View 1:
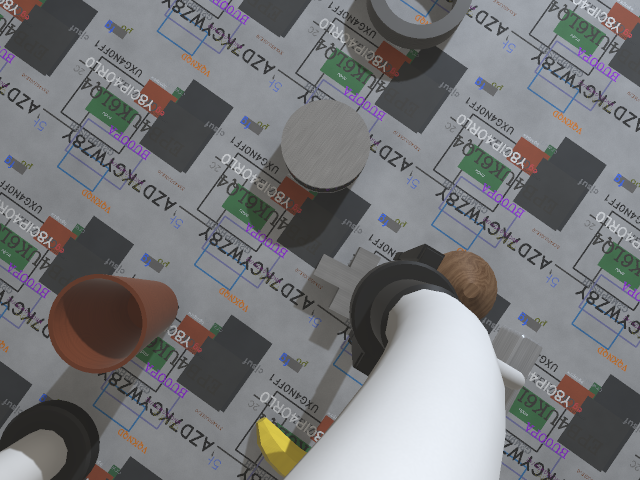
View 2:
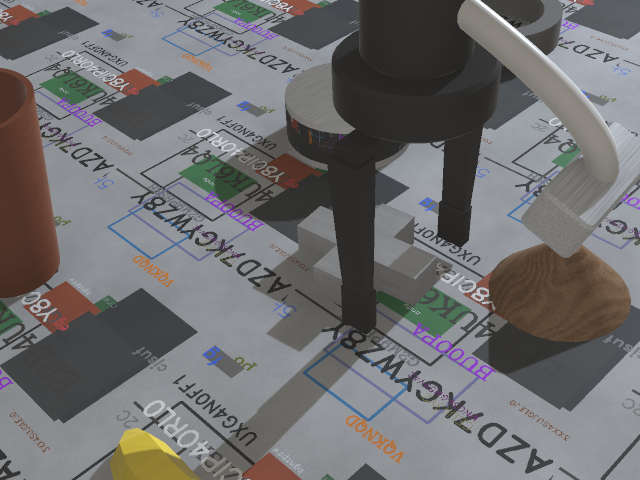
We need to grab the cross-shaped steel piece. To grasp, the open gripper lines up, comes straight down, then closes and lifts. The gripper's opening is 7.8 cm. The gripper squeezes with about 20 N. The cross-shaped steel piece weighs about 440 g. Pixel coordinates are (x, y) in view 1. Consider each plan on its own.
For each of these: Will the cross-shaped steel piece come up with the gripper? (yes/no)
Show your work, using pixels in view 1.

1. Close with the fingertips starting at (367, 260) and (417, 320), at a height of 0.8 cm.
Way in: a finger hits the cross-shaped steel piece at (373, 254).
Answer: no

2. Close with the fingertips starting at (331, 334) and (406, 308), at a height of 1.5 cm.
Way in: clear.
The fingers overlap it by 0.5 cm from their tips.
They only catch its edge, so the first finger pushes it aside.
Answer: no

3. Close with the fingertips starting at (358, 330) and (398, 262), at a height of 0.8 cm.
Way in: clear.
The fingers overlap it by 1.2 cm from their tips.
Width at the pads: 2.2 cm
Once gripped, the pads press on it head-on.
Weight: about 440 g
Center of mass: (354, 282), 2.8 cm horizontally from the middle of where it's gripped
The pads can hold that.
Answer: yes

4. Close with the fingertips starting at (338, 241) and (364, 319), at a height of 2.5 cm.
Way in: clear.
Between the pads: nothing. They close 0.5 cm short of it.
Answer: no

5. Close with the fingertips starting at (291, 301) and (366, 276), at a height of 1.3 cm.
Way in: a finger hits the cross-shaped steel piece at (373, 267).
Answer: no
